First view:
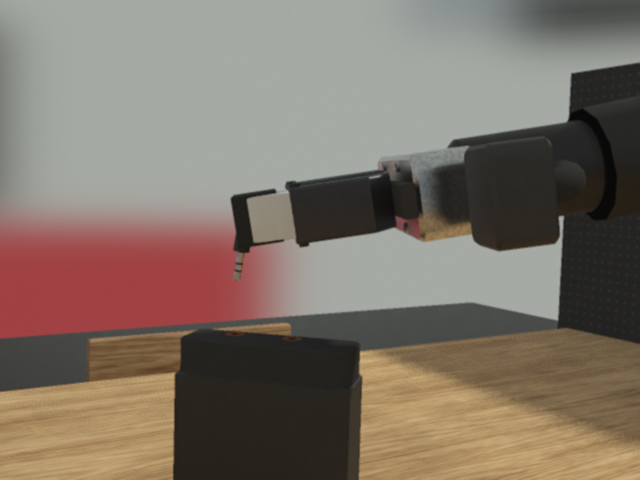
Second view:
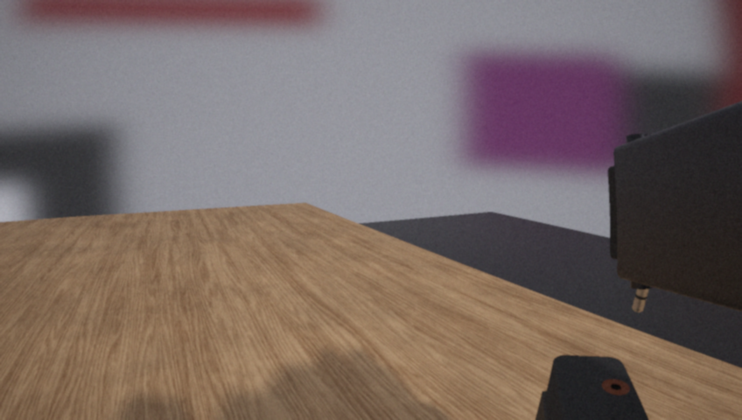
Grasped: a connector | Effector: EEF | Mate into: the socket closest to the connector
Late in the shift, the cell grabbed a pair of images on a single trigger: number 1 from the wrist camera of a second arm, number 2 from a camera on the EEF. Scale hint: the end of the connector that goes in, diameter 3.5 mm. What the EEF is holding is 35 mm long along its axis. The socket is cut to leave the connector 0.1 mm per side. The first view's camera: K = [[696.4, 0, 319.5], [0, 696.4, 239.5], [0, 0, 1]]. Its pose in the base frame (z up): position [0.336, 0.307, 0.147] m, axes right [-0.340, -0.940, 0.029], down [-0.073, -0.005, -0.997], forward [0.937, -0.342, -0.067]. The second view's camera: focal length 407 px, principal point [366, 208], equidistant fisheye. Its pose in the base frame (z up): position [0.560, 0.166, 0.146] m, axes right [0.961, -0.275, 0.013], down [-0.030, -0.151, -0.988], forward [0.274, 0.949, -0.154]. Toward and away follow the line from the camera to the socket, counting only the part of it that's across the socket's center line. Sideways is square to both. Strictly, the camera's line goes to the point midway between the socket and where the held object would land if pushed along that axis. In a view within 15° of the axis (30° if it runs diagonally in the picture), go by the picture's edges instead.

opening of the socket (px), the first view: [234, 333]
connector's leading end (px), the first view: [236, 280]
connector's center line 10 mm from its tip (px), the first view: [239, 259]
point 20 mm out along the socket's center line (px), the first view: [235, 292]
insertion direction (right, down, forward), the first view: [-0.03, 1.00, 0.07]
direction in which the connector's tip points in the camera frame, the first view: [-0.17, 0.98, 0.09]
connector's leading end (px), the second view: [637, 310]
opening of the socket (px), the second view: [615, 387]
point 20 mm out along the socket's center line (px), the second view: [631, 328]
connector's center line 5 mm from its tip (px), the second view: [641, 294]
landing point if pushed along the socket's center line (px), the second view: [617, 386]
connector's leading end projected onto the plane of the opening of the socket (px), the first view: [235, 333]
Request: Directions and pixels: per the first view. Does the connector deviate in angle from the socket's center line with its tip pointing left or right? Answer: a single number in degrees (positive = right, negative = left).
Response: -8
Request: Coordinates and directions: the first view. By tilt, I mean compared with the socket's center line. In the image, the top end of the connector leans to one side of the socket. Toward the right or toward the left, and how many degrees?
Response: Toward the right, 8°
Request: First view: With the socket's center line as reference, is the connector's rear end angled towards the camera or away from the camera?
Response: towards
